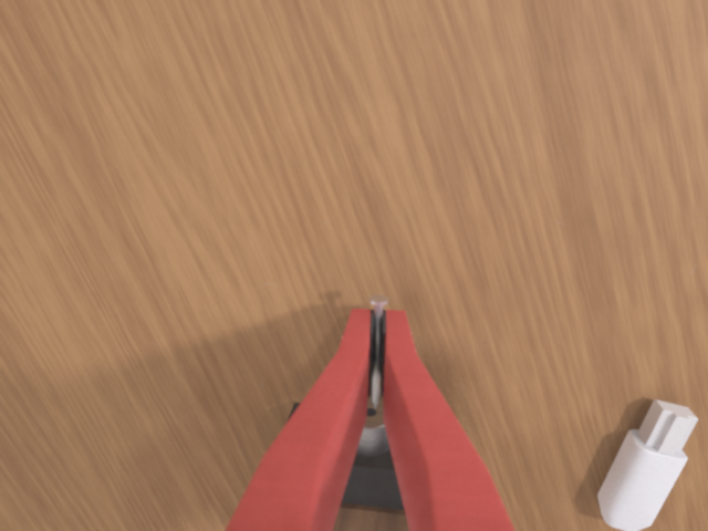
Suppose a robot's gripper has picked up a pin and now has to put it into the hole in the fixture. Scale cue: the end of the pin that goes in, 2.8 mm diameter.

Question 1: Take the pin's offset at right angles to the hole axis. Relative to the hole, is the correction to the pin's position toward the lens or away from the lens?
Away from the lens
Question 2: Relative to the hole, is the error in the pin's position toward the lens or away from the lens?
Toward the lens
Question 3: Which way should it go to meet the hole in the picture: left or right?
Left
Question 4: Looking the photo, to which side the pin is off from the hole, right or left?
Right
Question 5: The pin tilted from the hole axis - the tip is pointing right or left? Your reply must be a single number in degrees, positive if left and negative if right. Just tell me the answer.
0
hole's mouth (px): (369,412)
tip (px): (375,408)
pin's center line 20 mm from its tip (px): (376,356)
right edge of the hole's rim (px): (376,412)
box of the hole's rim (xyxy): [362, 407, 376, 416]
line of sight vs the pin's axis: 55°
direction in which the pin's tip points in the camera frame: [-0.01, 0.95, 0.32]
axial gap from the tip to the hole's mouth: 3 mm
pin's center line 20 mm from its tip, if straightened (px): (376,356)
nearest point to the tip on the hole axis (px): (369,404)
